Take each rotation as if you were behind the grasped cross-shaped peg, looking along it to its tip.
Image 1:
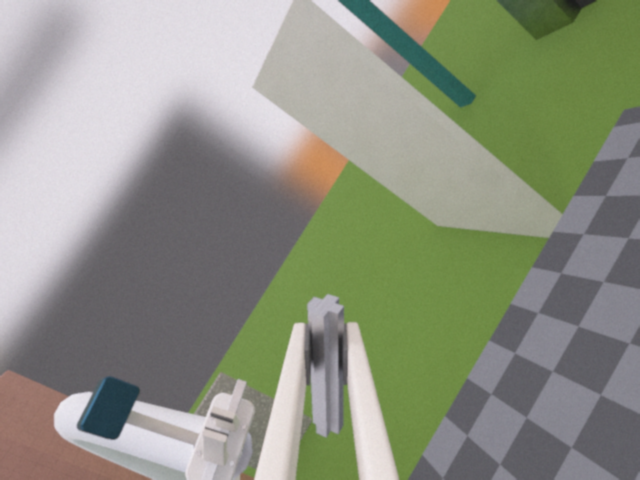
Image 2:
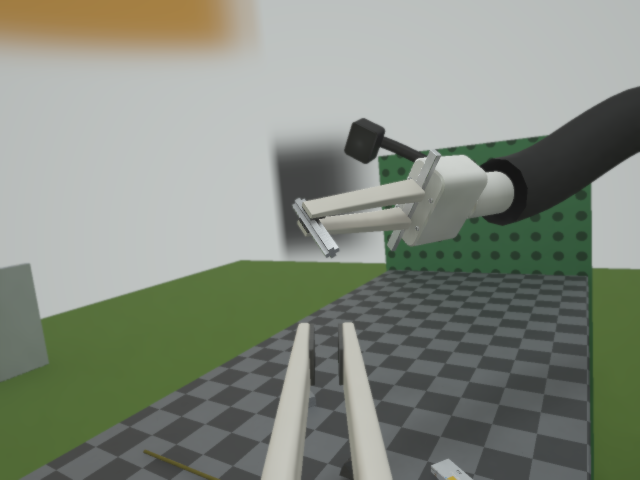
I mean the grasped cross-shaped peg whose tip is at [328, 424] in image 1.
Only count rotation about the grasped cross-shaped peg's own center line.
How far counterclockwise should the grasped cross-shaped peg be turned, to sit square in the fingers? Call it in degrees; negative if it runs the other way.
28
